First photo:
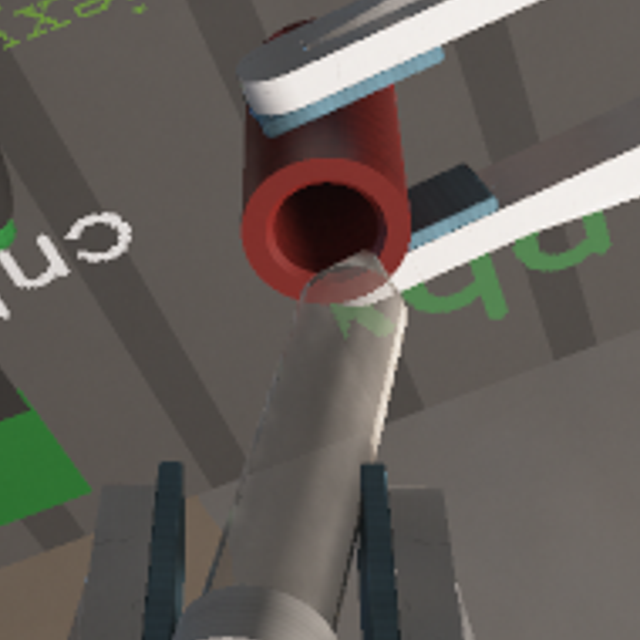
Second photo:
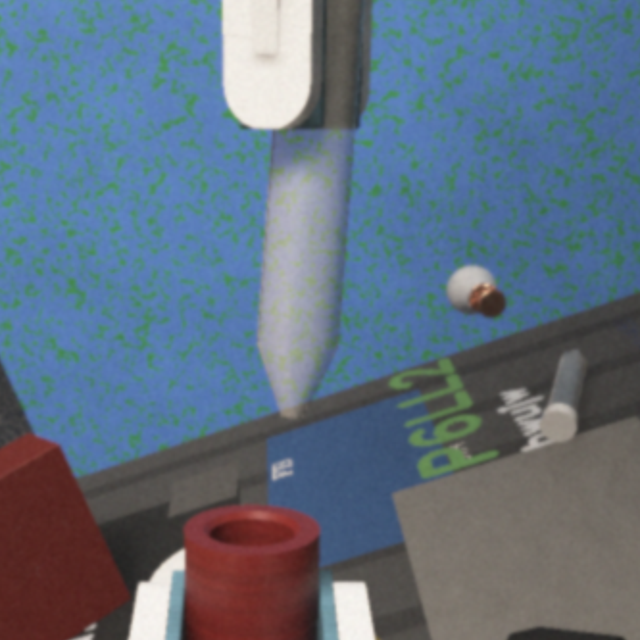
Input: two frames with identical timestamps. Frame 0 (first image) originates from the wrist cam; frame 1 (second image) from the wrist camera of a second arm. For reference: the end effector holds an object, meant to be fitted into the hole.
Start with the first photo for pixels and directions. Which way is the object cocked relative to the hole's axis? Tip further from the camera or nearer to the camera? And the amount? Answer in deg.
1° further
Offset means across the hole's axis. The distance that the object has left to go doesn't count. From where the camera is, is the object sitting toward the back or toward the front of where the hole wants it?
front
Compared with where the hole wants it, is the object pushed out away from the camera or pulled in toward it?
Pulled in
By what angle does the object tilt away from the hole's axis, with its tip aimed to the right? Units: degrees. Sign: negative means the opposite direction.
10
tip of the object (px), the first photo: [365, 262]
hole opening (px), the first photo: [326, 232]
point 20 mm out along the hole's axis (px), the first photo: [330, 336]
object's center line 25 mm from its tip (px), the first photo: [325, 410]
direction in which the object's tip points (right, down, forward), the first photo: [0.19, -0.46, 0.87]
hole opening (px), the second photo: [252, 528]
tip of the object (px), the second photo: [292, 417]
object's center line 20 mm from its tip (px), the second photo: [304, 258]
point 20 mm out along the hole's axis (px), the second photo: [252, 383]
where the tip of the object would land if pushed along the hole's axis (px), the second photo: [290, 543]
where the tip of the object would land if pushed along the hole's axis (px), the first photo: [359, 178]
